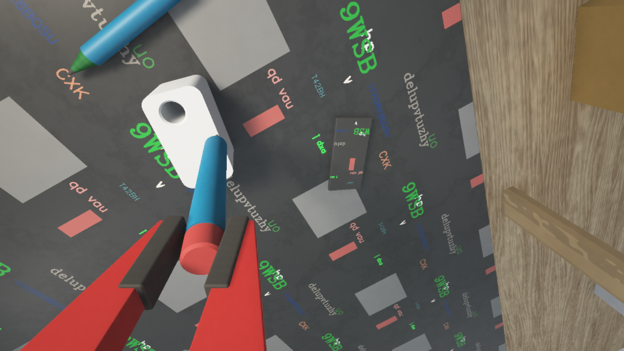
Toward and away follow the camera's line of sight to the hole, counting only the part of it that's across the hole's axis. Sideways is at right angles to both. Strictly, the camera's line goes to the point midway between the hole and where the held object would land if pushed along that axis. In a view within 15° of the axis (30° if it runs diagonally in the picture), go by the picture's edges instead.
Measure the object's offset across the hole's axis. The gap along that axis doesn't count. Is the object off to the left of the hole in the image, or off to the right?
It's off to the right.

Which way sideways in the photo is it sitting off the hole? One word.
right

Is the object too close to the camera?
No.

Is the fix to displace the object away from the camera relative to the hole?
No

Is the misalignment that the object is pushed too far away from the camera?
Yes

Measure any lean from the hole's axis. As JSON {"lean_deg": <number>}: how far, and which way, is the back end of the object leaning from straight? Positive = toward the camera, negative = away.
{"lean_deg": 2}

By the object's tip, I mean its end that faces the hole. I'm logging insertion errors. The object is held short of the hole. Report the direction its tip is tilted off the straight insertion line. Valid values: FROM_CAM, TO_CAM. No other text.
FROM_CAM

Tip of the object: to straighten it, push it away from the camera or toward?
Toward
